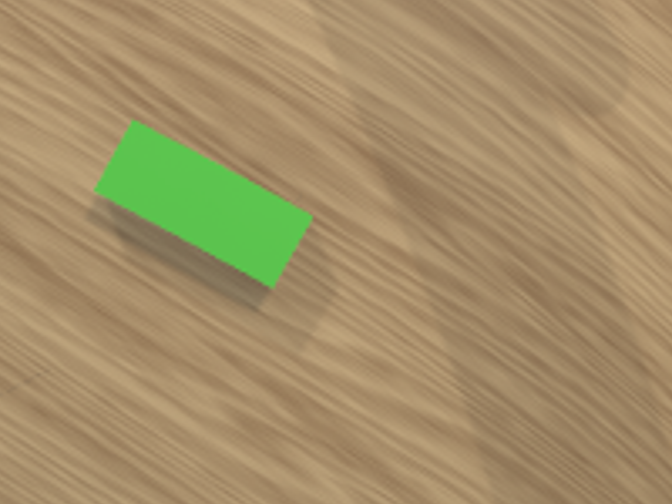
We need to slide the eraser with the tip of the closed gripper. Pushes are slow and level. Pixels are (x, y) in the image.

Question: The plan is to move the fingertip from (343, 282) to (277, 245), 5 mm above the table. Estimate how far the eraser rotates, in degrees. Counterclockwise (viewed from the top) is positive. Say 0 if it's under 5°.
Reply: 0

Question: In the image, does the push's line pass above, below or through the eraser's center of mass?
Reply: Through it

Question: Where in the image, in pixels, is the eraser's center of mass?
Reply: (204, 203)

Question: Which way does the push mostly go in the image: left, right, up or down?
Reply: left
